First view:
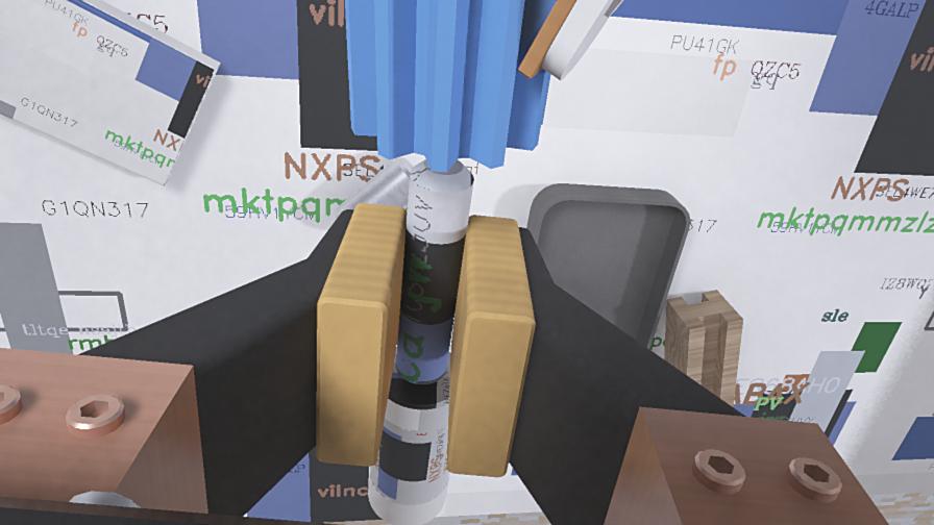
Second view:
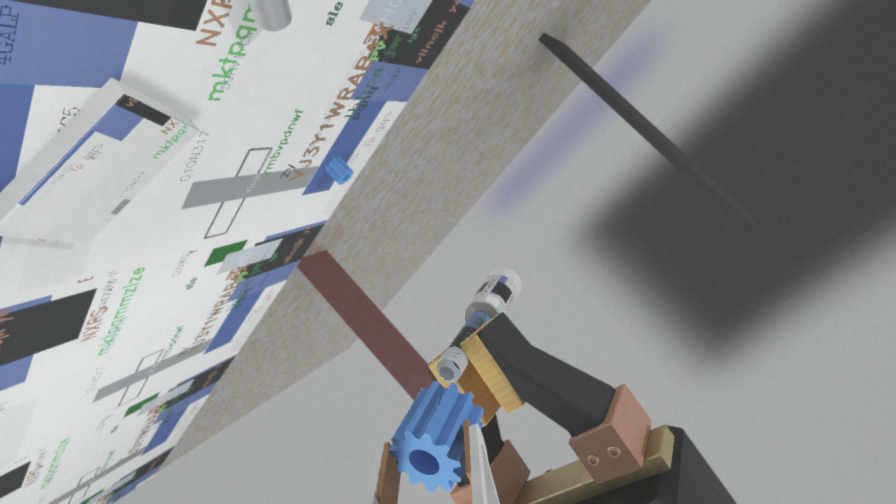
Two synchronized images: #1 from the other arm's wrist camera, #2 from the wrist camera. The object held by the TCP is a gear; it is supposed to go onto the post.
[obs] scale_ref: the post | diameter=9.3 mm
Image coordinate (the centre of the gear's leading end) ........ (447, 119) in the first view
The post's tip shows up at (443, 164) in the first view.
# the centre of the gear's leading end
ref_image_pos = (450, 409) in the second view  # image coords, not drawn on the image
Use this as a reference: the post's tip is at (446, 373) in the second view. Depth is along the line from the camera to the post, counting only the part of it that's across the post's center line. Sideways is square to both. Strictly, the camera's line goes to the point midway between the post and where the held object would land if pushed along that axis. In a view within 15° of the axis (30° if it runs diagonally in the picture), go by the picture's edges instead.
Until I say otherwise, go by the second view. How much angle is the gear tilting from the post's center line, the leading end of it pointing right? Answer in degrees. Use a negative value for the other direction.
-2.3
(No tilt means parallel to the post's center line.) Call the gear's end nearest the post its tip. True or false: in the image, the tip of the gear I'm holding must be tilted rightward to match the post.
True
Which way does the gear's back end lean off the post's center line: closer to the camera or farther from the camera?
Farther
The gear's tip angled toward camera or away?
toward
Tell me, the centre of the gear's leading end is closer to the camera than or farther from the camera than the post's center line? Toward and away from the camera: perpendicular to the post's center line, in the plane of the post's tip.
Farther
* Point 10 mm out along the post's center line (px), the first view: (450, 98)
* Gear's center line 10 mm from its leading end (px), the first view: (451, 39)
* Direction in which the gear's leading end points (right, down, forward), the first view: [-0.07, 0.75, 0.66]
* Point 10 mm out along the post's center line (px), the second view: (436, 389)
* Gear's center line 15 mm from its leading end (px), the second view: (433, 442)
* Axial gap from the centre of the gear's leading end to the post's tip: 10.7 mm
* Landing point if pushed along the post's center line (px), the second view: (460, 391)
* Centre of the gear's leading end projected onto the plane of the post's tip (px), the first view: (439, 193)
